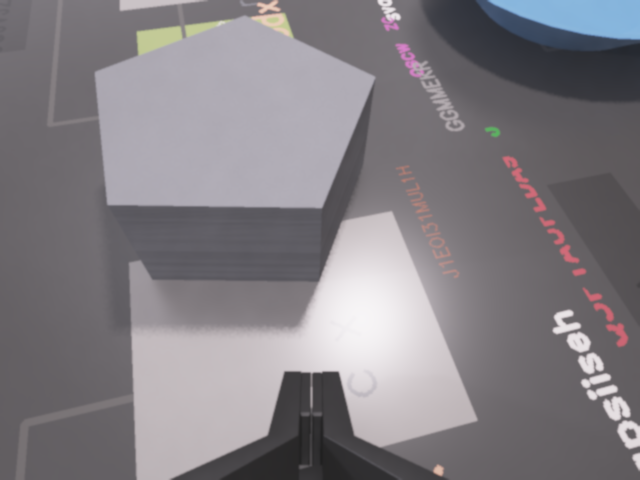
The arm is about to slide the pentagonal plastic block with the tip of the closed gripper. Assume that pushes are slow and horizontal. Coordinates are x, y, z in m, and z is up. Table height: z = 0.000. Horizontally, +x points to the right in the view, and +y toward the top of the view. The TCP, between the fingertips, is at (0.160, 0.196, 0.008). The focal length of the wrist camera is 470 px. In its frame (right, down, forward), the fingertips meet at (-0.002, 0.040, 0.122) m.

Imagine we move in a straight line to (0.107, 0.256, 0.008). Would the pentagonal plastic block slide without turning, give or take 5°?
No.

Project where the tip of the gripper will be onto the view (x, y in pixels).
(151, 208)

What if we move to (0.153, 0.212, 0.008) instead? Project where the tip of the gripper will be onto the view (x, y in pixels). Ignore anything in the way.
(284, 339)

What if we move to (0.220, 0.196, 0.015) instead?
(551, 388)

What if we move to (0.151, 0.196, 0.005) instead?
(275, 398)

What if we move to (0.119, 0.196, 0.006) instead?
(155, 396)
